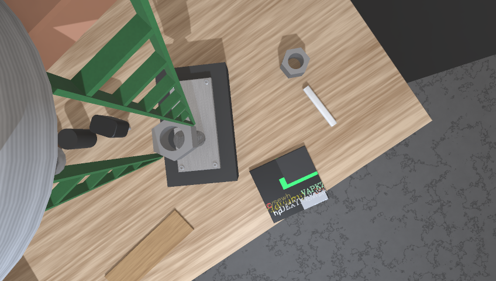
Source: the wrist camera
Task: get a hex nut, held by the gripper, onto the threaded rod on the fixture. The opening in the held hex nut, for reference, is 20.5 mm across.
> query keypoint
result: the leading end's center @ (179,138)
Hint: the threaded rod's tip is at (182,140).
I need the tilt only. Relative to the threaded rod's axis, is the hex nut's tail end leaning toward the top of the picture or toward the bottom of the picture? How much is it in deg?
up, 2°

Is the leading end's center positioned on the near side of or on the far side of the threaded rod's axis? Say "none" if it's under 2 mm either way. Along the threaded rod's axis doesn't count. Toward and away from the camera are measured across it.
none

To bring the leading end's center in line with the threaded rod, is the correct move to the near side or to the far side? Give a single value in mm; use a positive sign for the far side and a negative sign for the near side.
1.3

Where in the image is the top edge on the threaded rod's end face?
(182,130)

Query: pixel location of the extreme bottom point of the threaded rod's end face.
(183,149)

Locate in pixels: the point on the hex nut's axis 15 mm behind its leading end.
(173,138)

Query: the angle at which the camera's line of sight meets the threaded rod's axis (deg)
20°

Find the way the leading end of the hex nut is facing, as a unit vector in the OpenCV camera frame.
[0.00, 0.00, 1.00]

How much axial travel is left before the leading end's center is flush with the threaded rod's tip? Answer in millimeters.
Hard to tell at this size: about 4 to 25 mm. A closer look would help.

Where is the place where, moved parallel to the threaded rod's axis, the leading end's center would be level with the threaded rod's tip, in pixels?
(184,138)

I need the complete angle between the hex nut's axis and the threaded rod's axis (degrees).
3°
